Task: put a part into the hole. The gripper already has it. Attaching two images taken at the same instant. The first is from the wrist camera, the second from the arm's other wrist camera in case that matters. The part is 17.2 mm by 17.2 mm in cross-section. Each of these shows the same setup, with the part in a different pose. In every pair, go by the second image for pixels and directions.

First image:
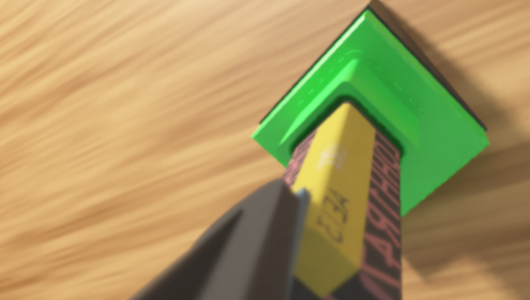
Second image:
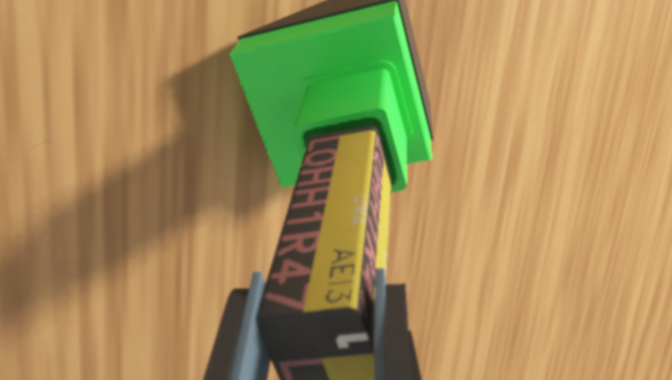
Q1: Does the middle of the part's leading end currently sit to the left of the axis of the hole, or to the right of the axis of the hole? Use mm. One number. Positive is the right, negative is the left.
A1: 0

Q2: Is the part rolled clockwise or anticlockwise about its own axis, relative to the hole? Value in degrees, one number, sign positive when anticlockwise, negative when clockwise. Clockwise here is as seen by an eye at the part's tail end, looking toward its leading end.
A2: -2

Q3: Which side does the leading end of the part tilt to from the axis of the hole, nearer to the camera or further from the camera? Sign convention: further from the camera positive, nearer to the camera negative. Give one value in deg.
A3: -1

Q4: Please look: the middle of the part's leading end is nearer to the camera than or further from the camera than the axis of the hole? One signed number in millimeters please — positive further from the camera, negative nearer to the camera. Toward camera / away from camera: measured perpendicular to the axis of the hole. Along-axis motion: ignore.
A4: 0

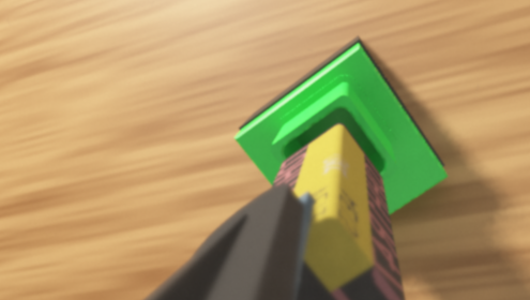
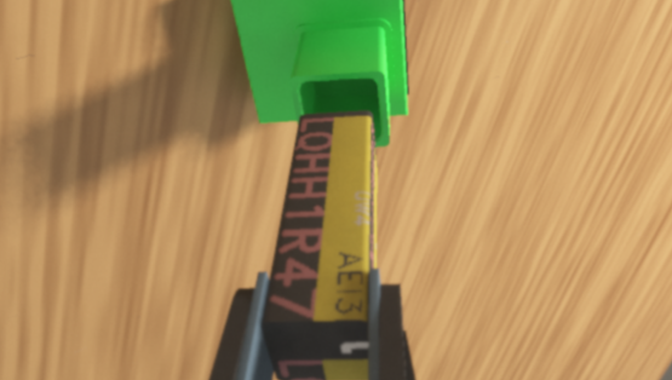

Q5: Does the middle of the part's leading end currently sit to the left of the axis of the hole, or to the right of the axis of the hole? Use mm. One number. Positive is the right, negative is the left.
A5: 0

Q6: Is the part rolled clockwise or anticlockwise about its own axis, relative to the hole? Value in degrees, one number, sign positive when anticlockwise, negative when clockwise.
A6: 0

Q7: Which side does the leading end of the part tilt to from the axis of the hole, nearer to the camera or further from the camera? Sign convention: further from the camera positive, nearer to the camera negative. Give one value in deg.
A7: 0

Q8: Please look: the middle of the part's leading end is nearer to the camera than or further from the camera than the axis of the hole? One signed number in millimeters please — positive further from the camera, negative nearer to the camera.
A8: 0

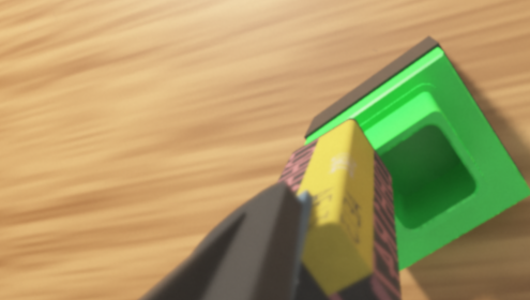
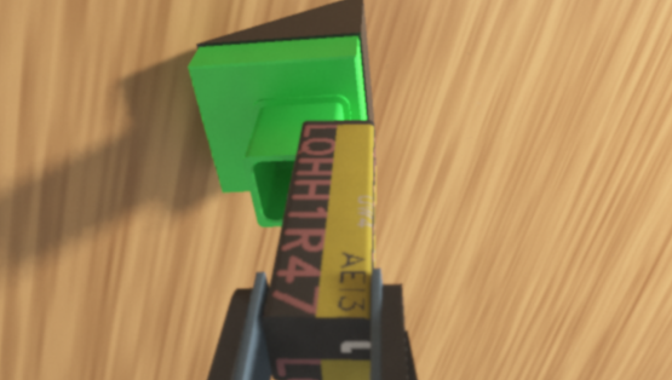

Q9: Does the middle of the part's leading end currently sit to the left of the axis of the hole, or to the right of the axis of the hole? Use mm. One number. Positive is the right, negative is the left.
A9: 9

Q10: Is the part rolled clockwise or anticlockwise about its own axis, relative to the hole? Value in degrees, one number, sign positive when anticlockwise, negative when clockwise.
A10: -3

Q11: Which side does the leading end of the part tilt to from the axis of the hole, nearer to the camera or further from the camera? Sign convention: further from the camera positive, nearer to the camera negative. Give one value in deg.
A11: 0

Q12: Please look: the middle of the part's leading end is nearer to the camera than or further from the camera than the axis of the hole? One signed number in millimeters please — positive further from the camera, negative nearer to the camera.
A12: -16

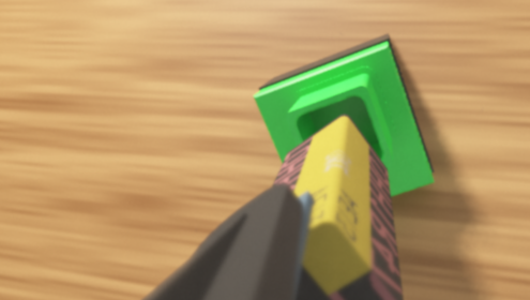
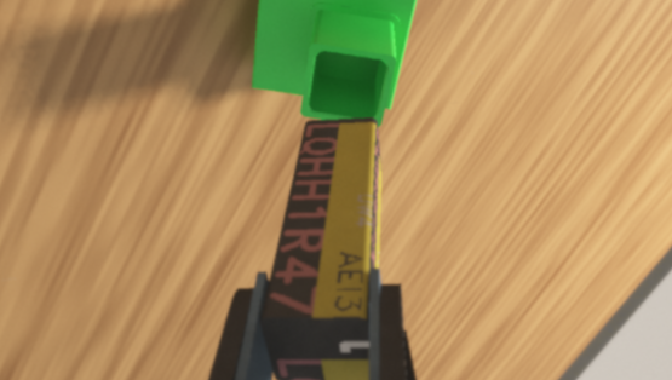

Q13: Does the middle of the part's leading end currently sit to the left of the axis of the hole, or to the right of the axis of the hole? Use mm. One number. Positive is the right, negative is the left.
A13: 0

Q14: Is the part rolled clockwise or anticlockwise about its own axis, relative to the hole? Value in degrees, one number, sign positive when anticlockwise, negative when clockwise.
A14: 15

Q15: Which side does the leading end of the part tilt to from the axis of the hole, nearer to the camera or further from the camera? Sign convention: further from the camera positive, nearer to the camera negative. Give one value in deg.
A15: -1

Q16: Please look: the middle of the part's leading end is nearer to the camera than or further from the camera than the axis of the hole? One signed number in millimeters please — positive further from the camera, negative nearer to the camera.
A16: 2
